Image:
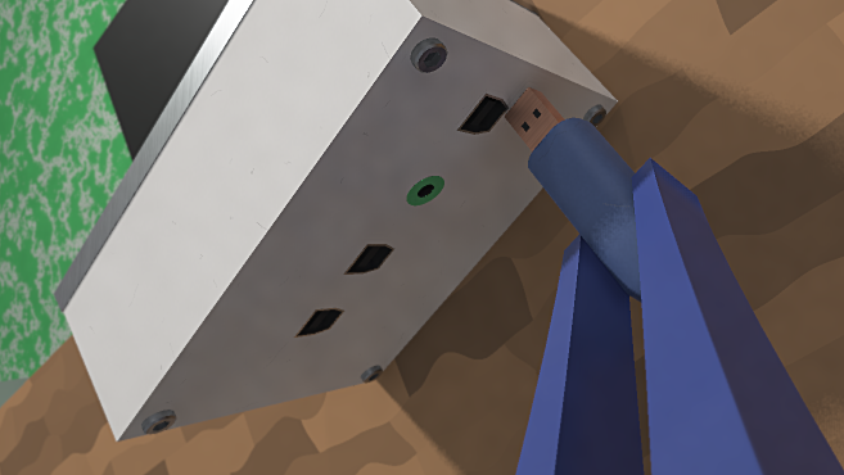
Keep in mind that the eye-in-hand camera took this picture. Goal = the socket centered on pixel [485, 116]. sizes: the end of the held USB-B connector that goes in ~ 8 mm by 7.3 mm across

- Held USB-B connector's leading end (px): x=526, y=105
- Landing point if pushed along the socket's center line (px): x=522, y=101
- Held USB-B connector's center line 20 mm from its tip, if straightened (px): x=584, y=172
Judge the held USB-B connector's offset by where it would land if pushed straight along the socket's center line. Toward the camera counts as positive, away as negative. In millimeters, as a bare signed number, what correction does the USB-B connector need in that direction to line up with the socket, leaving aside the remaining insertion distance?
5
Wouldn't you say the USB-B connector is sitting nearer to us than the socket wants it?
No
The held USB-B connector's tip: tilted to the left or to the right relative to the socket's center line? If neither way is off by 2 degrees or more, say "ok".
ok
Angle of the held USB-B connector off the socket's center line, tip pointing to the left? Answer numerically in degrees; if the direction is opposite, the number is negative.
-1
